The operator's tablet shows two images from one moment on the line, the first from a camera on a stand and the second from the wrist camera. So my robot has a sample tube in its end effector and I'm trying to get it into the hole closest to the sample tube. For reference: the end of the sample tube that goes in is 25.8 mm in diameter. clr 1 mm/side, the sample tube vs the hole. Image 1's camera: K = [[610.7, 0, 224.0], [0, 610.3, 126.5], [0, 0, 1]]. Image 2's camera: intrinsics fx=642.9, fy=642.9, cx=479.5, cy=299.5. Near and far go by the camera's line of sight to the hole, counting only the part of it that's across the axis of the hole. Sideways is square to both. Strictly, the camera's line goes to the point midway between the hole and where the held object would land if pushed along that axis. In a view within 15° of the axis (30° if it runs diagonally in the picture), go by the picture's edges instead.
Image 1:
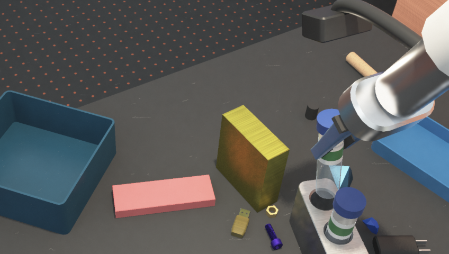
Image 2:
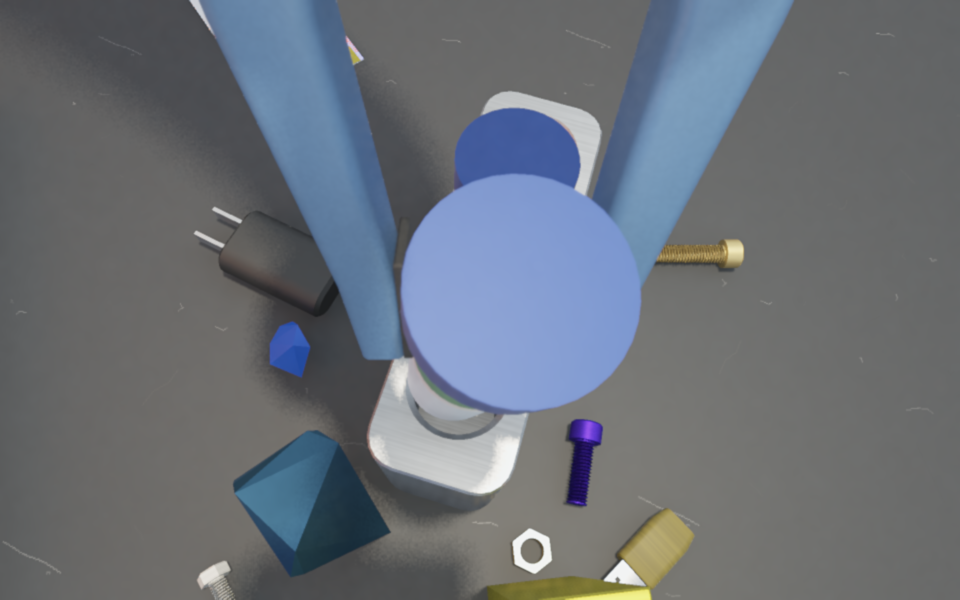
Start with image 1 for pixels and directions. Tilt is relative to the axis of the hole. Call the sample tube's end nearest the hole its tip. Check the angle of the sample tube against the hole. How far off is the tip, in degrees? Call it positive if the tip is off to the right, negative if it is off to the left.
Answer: +10°
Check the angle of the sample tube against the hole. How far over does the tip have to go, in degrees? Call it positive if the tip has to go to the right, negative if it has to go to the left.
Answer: -10°
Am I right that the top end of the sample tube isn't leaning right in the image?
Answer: Yes
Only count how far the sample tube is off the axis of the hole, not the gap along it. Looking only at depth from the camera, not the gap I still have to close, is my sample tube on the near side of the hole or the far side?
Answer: It's on the far side.
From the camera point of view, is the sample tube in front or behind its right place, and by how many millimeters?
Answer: Behind, 1.4 mm
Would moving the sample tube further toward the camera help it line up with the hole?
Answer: Yes
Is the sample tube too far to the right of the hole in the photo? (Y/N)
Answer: Y
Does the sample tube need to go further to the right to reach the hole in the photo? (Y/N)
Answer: N
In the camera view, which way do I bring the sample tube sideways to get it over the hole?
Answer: To the left
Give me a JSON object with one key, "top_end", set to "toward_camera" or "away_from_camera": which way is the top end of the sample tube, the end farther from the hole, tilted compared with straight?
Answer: {"top_end": "away_from_camera"}
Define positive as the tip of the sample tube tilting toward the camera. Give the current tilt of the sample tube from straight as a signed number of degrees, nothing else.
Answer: 2
